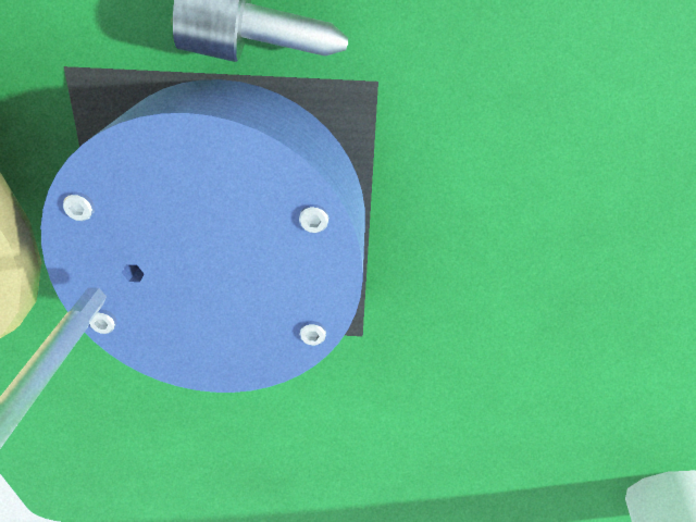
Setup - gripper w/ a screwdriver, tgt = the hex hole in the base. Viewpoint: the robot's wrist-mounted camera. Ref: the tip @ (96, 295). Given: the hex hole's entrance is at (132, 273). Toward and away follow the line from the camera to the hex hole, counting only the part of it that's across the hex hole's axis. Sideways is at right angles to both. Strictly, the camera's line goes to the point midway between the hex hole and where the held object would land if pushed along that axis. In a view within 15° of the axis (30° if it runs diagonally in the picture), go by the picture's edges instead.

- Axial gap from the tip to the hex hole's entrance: 10 mm
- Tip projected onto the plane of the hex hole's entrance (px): (113, 272)
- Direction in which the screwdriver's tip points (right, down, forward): [0.05, -0.51, 0.86]

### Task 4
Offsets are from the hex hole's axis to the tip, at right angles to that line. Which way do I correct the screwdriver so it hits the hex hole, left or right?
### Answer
right

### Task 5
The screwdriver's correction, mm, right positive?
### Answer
4 mm

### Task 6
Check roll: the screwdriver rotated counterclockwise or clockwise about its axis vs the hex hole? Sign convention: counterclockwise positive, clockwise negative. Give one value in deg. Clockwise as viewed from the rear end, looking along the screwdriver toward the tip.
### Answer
3

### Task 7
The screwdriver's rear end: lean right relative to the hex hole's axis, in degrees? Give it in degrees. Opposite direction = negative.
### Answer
0
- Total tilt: 1 deg
